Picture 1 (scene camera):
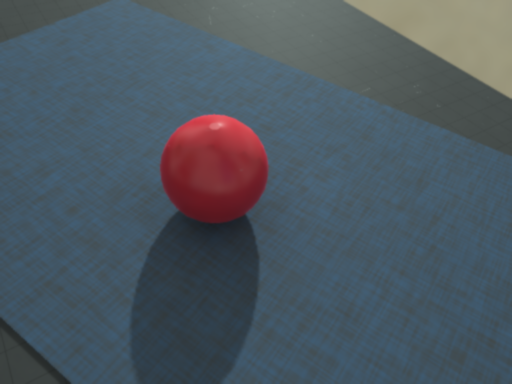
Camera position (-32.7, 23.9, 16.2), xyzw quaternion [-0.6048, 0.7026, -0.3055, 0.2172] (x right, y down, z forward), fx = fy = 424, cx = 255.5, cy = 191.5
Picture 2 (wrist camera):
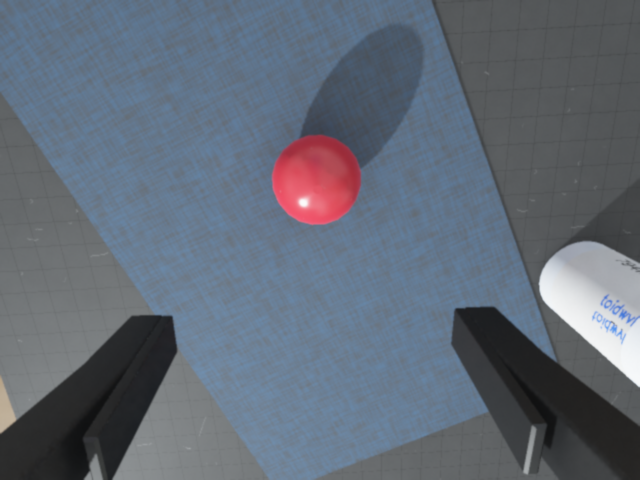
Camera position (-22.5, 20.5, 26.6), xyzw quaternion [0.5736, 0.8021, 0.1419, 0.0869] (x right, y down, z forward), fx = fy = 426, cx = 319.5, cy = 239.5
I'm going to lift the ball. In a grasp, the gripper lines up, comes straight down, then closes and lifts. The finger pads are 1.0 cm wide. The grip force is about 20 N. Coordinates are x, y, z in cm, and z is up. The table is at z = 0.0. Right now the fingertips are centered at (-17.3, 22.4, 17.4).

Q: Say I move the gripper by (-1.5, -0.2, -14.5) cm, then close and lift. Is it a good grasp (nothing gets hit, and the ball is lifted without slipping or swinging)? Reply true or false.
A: true

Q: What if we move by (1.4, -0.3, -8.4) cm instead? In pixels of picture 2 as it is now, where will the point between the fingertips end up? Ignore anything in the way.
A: (295, 254)

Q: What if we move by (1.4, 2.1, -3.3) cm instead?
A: (359, 330)

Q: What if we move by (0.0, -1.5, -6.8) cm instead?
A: (276, 227)

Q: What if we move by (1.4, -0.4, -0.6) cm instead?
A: (281, 357)
